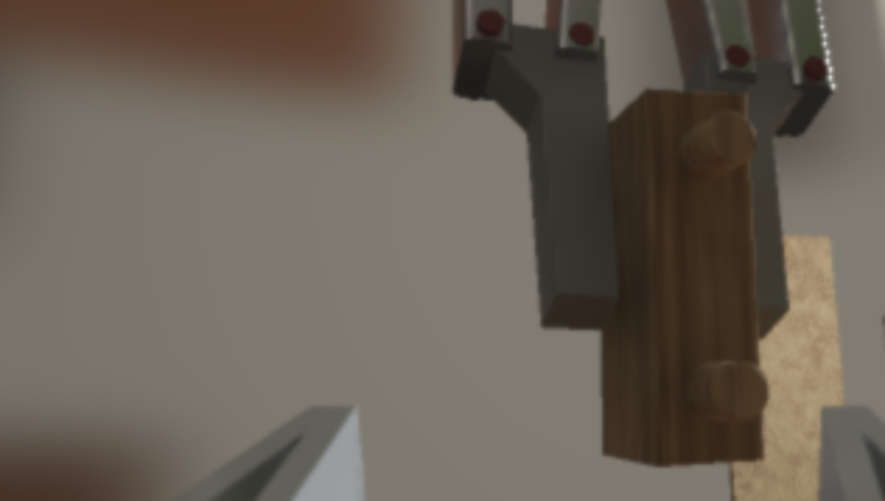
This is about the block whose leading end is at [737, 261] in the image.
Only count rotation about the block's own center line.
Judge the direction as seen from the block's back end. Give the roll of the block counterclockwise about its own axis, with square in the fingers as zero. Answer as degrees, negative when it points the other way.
-4

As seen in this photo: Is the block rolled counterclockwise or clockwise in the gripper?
counterclockwise
